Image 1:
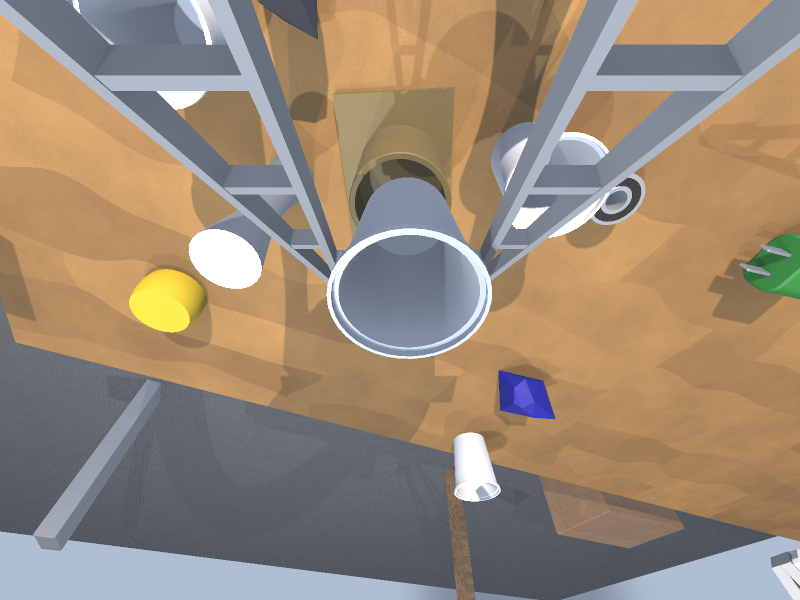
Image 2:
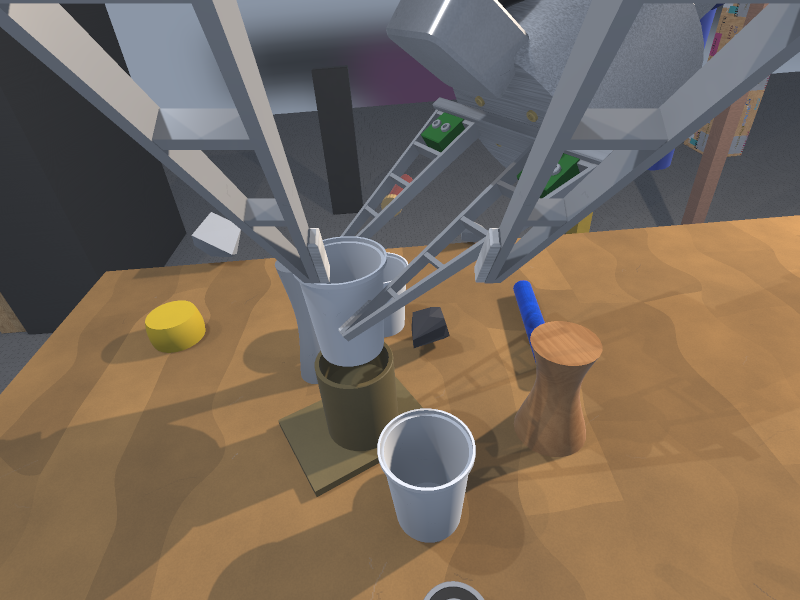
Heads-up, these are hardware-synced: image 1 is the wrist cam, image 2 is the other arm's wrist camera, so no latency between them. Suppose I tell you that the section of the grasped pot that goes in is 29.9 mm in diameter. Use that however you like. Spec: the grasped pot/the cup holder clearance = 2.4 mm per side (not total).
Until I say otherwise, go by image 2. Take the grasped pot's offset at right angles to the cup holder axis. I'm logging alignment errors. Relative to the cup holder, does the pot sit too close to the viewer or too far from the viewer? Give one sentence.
It sits too close to the viewer.
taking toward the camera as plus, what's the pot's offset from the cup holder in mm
+2 mm
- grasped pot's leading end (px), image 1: (406, 219)
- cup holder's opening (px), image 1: (400, 206)
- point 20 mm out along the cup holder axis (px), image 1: (400, 230)
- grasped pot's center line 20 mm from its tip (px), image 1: (407, 247)
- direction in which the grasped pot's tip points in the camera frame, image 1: [0.00, -0.62, 0.79]
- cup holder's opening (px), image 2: (353, 359)
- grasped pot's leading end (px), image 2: (352, 344)
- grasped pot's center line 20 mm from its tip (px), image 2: (347, 311)
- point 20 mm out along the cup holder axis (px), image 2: (348, 327)
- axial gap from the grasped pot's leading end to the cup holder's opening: 11 mm
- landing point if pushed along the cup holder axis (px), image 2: (355, 362)
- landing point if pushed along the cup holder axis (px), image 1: (406, 207)
